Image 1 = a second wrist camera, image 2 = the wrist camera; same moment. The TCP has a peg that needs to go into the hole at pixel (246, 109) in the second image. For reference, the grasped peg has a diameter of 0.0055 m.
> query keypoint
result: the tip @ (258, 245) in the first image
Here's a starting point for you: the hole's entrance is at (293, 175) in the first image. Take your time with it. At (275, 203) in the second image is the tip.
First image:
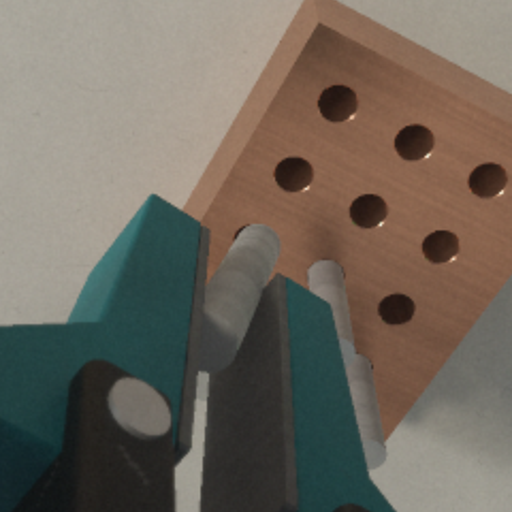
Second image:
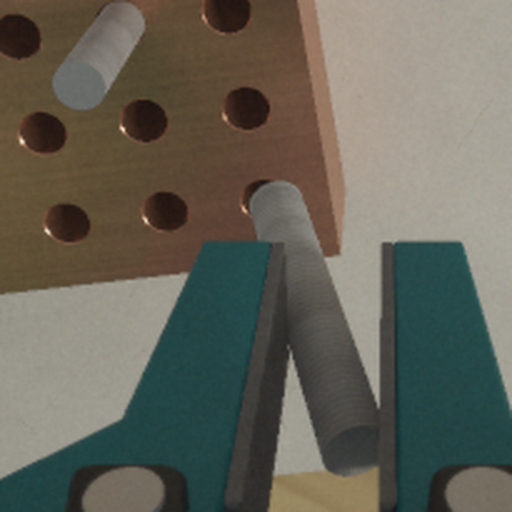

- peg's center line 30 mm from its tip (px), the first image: (213, 330)
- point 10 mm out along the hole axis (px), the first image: (296, 207)
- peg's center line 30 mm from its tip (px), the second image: (346, 421)
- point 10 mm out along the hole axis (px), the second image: (235, 143)
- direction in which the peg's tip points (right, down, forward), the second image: [-0.27, -0.49, 0.83]
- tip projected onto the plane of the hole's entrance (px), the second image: (295, 104)
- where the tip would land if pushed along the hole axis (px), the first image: (258, 156)

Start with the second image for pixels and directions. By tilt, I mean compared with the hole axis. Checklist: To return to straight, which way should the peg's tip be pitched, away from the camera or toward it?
The tip should be pitched 4° away from the camera.

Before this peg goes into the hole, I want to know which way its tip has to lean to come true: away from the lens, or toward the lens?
Away from the lens

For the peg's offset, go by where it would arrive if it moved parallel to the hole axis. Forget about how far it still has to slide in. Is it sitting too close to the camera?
Yes

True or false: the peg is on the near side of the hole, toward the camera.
True

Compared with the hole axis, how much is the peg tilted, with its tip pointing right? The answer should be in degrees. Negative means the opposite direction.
-17

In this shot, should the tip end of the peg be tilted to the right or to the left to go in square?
It should be tilted to the right.

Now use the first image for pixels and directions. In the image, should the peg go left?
No

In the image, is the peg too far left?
Yes

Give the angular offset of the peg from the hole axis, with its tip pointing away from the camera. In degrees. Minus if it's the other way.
16
